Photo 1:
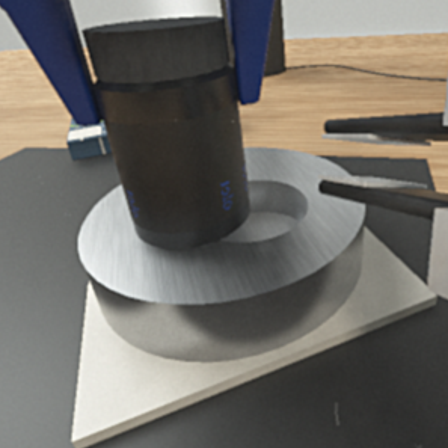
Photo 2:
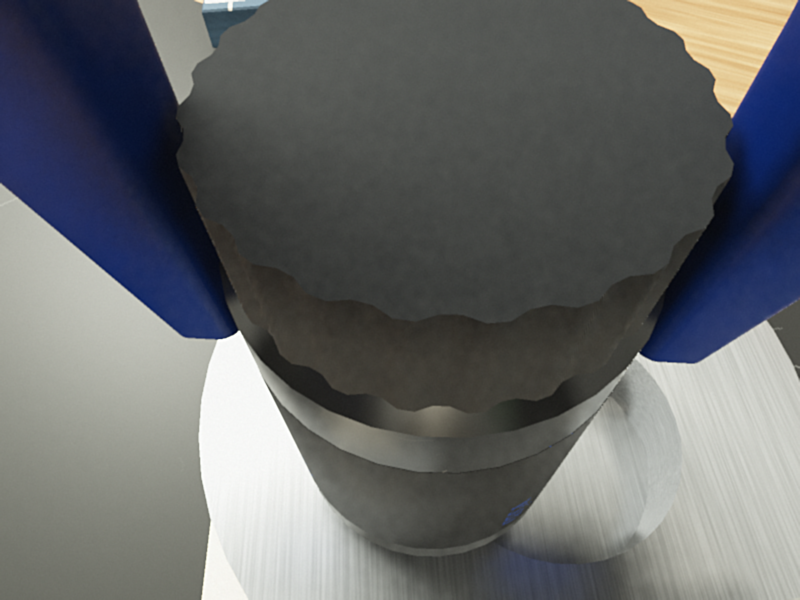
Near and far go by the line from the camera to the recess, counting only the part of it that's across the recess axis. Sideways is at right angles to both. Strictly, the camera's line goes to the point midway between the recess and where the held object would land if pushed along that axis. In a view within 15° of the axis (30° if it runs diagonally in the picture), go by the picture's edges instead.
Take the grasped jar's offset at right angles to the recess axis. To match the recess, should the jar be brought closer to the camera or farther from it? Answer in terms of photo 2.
Farther
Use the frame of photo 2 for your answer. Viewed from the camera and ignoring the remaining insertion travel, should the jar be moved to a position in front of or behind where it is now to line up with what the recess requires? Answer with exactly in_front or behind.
behind
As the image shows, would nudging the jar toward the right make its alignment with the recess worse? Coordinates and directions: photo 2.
No
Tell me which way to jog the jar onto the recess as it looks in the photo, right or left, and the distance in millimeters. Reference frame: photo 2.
Right, 18.6 millimeters
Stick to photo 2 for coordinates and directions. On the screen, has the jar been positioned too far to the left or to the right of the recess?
It has been positioned too far to the left.
